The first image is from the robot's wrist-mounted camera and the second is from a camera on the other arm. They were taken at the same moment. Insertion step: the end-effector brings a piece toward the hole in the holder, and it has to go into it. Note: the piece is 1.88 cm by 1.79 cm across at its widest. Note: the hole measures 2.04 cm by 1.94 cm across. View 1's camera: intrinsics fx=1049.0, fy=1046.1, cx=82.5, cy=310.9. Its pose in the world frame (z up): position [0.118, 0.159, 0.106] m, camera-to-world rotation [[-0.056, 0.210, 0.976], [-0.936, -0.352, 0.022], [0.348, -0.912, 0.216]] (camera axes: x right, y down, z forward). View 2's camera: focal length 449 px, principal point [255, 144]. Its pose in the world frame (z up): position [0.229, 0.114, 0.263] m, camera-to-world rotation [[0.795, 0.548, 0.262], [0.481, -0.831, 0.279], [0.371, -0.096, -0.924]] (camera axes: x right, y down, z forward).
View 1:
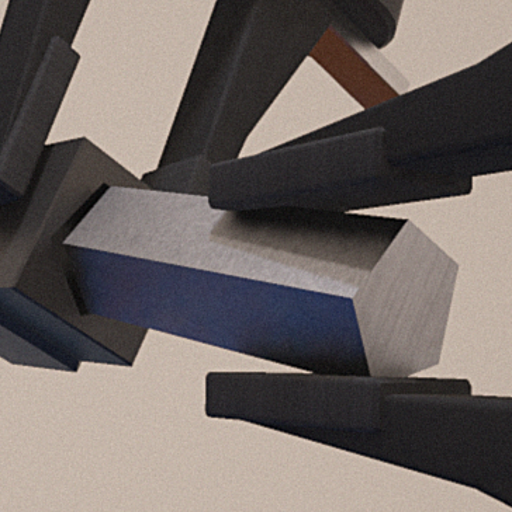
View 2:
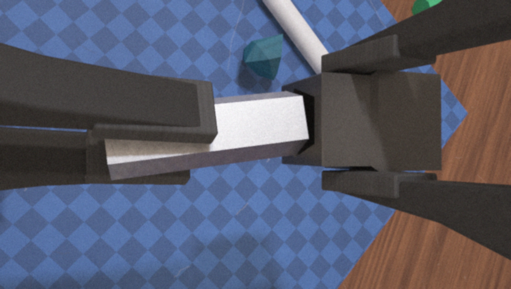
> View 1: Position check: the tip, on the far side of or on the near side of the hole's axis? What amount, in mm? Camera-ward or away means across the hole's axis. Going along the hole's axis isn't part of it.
near side, 0.1 mm
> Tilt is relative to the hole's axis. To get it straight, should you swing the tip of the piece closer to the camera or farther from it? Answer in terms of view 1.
farther
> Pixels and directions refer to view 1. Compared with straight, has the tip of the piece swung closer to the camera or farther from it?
closer
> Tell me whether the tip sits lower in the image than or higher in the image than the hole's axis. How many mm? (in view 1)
higher, 0.2 mm
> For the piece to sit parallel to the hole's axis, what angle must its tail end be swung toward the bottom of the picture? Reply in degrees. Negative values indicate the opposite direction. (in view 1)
-8
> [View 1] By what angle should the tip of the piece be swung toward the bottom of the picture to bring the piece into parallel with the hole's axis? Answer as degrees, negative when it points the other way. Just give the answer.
8
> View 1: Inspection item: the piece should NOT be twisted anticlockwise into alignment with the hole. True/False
True
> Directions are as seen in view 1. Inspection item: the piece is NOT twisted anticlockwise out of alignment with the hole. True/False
False
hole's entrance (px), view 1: [110, 253]
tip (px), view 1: [115, 252]
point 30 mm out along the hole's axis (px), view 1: [247, 248]
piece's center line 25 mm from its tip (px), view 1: [236, 275]
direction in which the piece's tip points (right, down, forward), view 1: [-0.60, -0.16, 0.78]
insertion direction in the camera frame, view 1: [-0.55, -0.02, 0.83]
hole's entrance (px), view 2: [299, 122]
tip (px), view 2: [294, 121]
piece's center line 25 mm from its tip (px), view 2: [208, 131]
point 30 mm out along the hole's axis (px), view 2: [197, 119]
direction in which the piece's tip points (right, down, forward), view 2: [0.95, -0.12, 0.28]
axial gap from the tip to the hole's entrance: 1.6 mm
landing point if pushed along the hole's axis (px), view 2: [299, 121]
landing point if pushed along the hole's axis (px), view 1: [109, 252]
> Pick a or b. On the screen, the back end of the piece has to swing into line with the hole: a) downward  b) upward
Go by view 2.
b
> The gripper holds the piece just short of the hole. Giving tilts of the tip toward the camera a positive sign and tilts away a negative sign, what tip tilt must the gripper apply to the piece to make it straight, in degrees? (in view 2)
-5°
